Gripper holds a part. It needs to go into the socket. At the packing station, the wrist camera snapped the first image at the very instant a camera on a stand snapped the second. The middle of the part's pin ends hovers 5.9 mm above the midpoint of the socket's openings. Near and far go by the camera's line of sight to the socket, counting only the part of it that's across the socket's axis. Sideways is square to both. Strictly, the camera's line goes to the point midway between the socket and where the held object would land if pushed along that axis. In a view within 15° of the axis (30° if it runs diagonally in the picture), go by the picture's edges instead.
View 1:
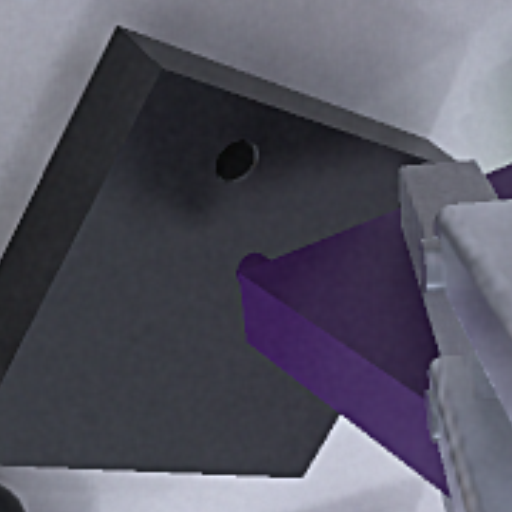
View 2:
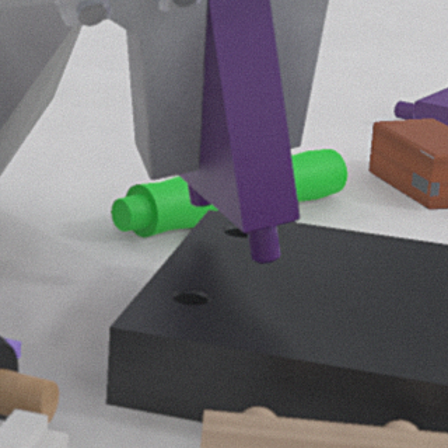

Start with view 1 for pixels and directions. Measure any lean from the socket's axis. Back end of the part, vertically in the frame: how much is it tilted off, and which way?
10°, up

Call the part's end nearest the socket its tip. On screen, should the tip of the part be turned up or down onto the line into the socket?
up

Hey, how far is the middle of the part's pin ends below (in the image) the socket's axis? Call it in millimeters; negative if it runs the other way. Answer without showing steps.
+1.2

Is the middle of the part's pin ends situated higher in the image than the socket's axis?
no

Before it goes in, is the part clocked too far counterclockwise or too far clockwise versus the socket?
counterclockwise

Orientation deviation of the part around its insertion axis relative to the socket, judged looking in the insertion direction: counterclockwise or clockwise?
counterclockwise

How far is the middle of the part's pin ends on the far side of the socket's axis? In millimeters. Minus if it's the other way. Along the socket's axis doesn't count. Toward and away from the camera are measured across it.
+2.6
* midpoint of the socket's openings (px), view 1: (331, 189)
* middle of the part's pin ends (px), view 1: (357, 225)
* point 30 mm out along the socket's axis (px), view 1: (463, 308)
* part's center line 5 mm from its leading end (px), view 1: (379, 236)
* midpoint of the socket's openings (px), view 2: (217, 262)
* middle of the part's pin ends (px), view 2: (232, 230)
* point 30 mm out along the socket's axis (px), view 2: (228, 103)
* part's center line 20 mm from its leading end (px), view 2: (216, 124)
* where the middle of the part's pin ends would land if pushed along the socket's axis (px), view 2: (230, 260)
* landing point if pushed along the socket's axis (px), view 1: (334, 204)
